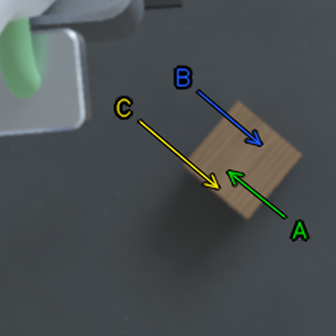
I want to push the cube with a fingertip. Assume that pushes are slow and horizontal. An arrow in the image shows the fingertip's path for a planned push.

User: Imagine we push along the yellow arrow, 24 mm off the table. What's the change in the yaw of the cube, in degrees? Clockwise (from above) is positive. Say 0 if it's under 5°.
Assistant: -42
